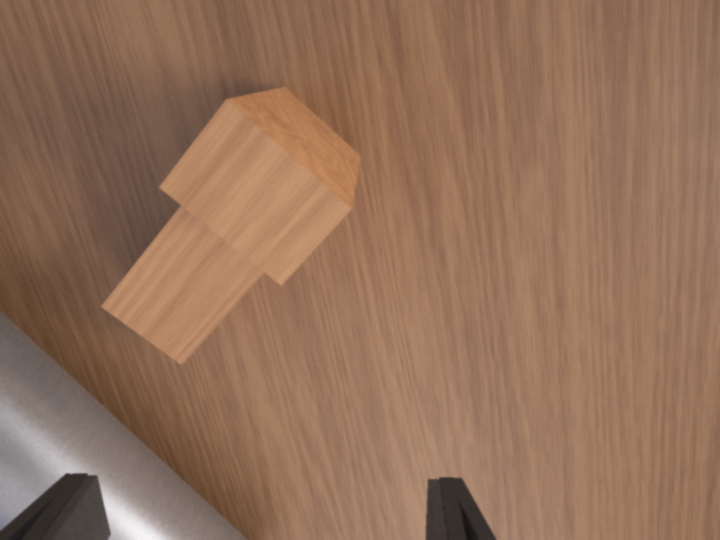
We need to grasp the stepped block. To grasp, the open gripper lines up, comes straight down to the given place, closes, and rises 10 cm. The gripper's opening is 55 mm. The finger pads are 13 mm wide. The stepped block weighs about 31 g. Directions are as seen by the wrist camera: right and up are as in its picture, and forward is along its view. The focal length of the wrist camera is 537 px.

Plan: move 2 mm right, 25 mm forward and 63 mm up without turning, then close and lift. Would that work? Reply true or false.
true
